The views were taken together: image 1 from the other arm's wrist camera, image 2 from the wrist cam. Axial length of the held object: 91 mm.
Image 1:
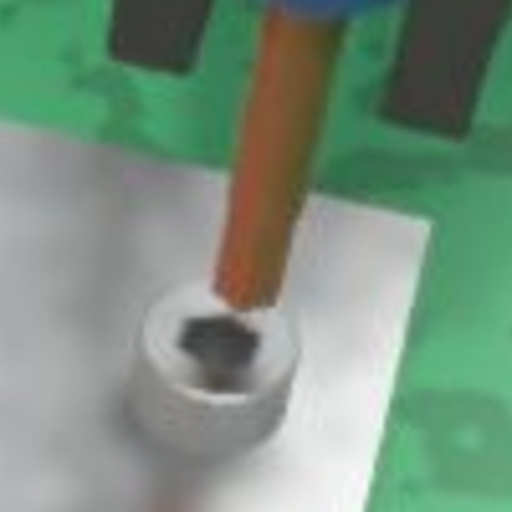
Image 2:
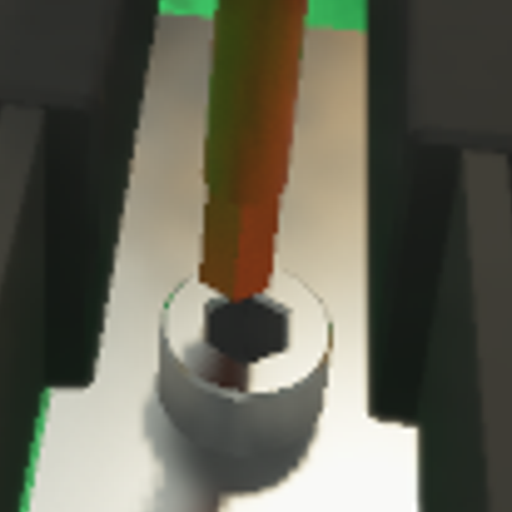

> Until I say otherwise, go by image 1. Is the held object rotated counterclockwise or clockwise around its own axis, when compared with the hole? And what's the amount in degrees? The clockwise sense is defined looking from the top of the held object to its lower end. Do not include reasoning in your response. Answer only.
0.0 degrees
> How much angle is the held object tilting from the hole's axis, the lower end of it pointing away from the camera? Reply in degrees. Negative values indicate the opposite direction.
+0.2
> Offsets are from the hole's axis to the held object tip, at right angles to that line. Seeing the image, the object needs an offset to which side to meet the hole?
The left
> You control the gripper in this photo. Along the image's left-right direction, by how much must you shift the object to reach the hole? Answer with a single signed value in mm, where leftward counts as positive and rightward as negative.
+1.2 mm
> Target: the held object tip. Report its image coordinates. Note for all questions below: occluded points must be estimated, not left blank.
[246, 289]
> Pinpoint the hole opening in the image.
[219, 338]
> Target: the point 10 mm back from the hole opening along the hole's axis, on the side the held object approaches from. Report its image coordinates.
[239, 251]
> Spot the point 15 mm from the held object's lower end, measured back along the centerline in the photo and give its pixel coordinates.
[276, 152]
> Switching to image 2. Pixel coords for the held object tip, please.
[235, 273]
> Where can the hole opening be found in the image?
[247, 325]
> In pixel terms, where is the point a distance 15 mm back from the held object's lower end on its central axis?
[250, 122]
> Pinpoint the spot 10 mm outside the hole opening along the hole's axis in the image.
[255, 231]
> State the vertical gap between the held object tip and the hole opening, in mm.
5.8
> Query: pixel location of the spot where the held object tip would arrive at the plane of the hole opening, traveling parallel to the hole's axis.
[231, 326]
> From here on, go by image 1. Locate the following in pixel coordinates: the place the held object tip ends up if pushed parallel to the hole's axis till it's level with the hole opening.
[234, 339]
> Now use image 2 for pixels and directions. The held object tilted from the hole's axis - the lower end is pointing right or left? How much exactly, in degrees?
0.5 degrees left
